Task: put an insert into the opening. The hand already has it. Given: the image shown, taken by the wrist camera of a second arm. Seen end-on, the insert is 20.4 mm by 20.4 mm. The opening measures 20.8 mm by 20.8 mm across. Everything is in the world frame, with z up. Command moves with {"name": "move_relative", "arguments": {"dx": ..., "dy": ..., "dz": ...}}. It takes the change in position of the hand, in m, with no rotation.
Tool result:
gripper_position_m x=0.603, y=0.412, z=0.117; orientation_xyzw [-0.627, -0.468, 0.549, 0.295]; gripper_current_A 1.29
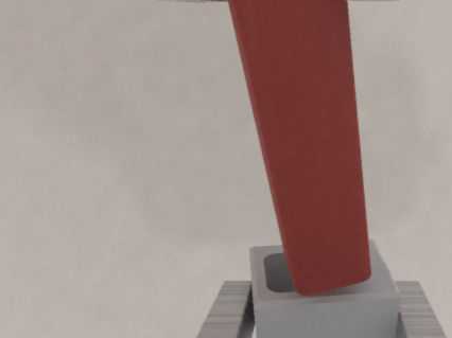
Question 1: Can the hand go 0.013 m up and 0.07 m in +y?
{"name": "move_relative", "arguments": {"dx": 0.000, "dy": 0.070, "dz": 0.013}}

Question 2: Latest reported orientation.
[-0.627, -0.468, 0.549, 0.295]
